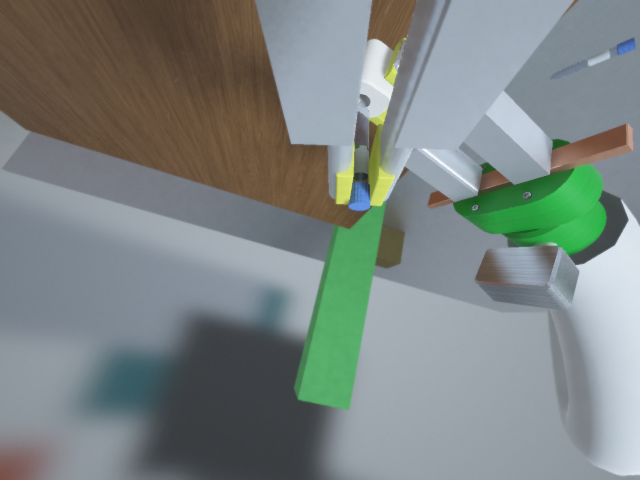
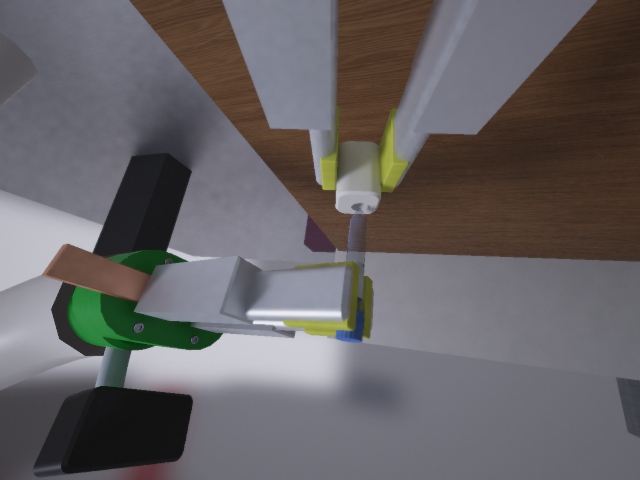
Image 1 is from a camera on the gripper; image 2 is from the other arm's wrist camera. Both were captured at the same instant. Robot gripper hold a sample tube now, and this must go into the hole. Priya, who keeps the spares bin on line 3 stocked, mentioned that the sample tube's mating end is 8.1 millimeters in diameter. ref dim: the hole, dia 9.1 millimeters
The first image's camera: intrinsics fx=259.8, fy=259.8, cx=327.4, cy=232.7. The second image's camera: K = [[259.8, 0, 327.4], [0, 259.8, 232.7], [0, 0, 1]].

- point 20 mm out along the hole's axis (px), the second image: [360, 246]
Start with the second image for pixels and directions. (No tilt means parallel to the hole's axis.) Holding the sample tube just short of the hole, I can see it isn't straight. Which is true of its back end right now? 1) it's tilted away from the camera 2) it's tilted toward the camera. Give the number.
2
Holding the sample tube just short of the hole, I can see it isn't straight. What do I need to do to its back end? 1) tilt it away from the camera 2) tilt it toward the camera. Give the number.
1
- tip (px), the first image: [361, 101]
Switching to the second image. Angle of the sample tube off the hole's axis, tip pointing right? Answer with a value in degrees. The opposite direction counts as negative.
3.6
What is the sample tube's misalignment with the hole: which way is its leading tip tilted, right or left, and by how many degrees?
Right, 3.6 degrees
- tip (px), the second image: [359, 209]
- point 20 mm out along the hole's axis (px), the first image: [354, 132]
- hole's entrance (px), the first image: [362, 101]
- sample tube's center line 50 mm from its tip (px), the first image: [359, 187]
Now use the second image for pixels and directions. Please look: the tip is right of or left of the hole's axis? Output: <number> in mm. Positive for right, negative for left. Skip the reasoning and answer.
-0.3
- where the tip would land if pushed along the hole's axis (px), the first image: [362, 100]
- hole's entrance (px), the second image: [360, 207]
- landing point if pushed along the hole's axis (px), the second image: [359, 207]
